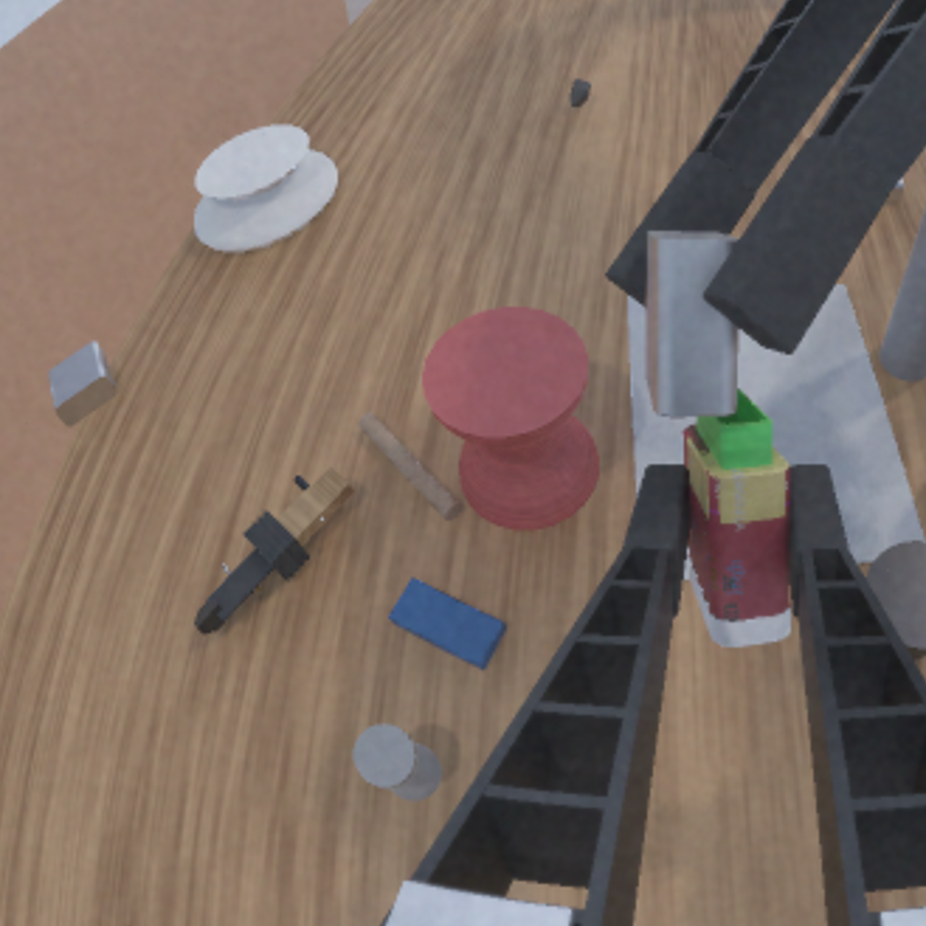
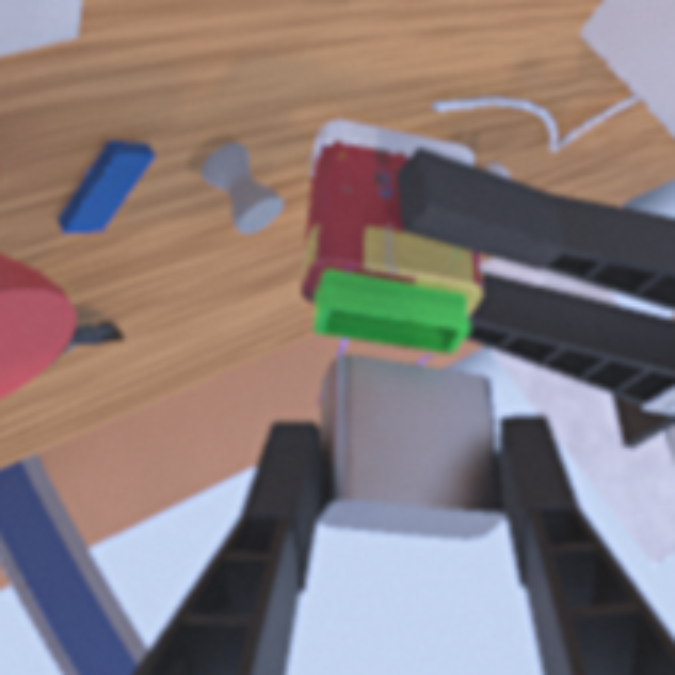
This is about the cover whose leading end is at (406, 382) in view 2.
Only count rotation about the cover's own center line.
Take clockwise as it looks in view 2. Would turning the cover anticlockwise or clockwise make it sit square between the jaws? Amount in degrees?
21° anticlockwise
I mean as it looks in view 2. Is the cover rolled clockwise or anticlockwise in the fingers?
clockwise
